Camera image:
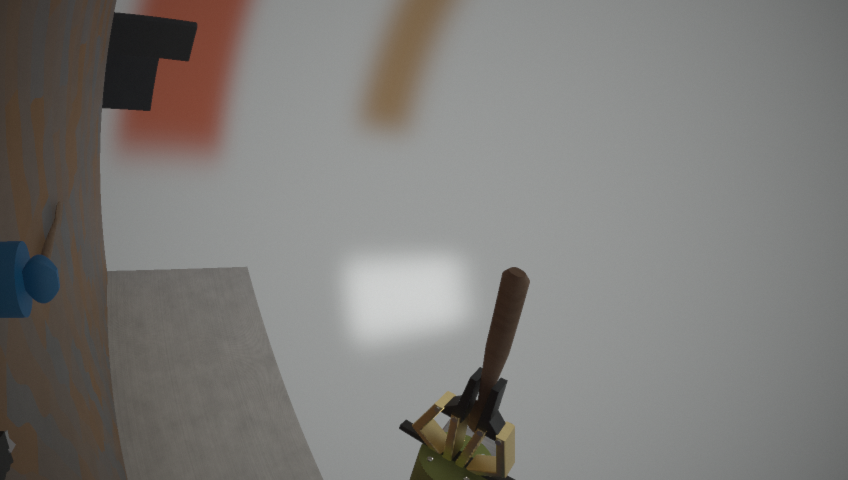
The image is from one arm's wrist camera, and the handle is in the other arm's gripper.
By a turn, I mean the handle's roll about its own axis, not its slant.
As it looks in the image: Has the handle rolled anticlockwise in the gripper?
No
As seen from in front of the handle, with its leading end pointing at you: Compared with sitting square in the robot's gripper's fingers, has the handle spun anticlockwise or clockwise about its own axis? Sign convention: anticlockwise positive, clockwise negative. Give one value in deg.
-13.6
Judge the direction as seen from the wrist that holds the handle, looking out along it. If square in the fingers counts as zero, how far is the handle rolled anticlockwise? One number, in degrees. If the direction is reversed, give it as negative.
13.6
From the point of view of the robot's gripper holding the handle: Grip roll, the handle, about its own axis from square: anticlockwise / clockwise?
Anticlockwise
